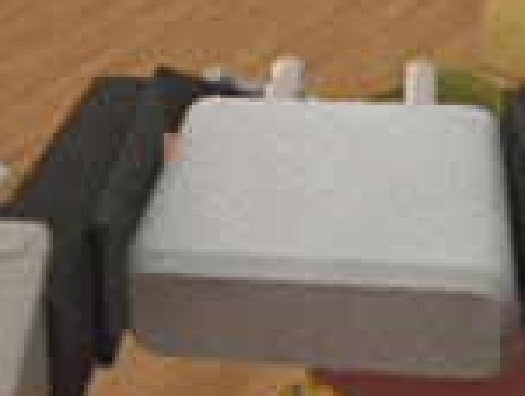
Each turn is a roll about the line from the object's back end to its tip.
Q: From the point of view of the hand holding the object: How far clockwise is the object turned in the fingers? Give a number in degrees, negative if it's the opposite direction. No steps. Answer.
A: -3

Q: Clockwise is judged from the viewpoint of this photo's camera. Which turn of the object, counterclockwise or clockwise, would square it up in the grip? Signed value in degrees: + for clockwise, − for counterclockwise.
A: 3

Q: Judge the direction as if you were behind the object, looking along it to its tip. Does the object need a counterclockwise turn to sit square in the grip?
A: no
